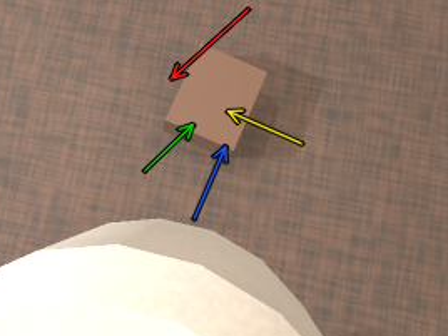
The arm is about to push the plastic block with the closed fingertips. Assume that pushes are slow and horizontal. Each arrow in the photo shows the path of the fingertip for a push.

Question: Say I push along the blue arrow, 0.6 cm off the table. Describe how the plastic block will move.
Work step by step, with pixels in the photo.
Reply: The push goes from (194, 218) to (225, 147).
In the photo, it goes mostly up.
The center of mass is at (213, 102).
The push's line passes right of the center of mass.
Pushing up, right of the center of mass, turns it counterclockwise.
Answer: It slides, and turns counterclockwise by about 15° (seen from above).
